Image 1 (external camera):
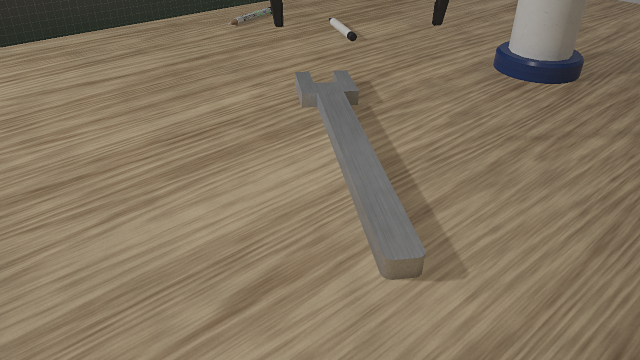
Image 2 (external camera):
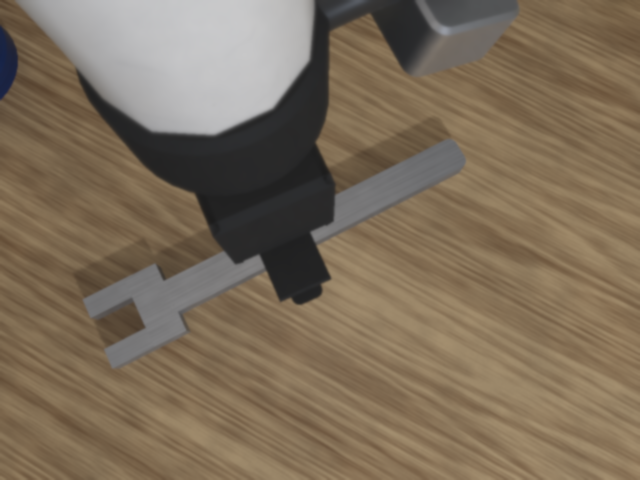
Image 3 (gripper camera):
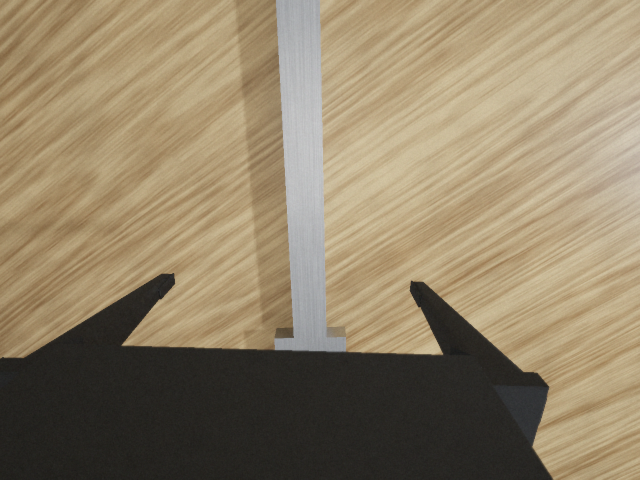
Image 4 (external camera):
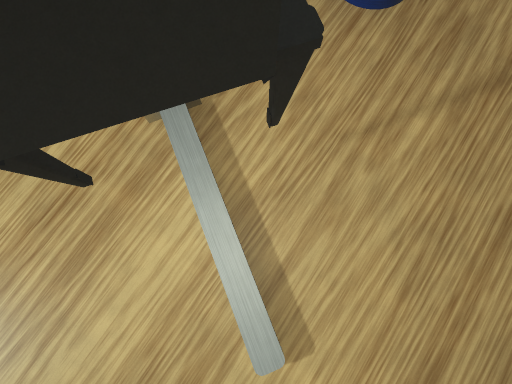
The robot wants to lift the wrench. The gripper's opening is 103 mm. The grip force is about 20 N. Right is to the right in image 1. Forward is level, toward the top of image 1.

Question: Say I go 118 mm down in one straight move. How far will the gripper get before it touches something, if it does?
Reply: About 96 mm
